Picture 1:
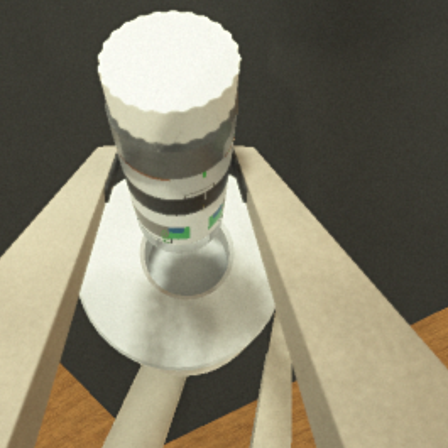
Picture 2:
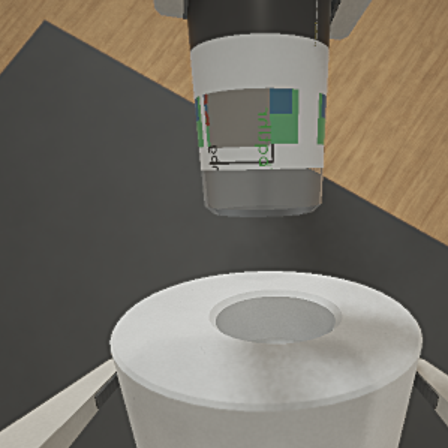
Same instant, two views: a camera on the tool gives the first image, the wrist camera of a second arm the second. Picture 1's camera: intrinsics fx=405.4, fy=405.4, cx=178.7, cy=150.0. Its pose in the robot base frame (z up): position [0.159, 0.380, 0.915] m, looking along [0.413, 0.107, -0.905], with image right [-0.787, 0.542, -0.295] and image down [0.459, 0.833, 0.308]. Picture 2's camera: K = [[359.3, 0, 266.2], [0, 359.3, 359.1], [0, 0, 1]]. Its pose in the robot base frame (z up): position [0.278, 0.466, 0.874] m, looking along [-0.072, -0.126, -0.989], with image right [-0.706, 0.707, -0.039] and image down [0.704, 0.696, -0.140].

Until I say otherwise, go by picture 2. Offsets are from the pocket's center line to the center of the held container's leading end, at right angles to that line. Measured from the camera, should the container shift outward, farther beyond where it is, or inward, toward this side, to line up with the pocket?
Inward
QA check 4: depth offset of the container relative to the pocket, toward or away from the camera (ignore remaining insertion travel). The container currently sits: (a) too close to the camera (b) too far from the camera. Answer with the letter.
b
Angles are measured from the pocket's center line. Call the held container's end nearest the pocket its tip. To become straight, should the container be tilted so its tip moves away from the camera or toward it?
It should be tilted so its tip moves away from the camera.
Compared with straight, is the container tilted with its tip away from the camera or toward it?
It's tilted with its tip toward the camera.
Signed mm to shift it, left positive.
-3.6 mm
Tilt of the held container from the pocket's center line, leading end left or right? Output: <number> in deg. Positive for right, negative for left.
0
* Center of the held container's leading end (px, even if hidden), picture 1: (180, 213)
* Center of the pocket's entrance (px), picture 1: (186, 250)
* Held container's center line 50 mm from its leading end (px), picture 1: (175, 145)
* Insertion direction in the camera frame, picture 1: [0.04, 0.51, 0.86]
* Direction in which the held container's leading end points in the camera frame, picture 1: [0.03, 0.55, 0.83]
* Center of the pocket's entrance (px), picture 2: (275, 312)
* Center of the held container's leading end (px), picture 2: (263, 210)
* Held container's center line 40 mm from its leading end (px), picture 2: (259, 38)
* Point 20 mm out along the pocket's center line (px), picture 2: (275, 252)
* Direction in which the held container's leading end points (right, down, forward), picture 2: [0.02, 0.88, 0.48]
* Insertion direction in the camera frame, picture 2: [0.01, 0.86, 0.51]
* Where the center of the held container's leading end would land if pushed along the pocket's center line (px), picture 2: (264, 307)
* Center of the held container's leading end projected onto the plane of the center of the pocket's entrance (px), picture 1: (182, 238)
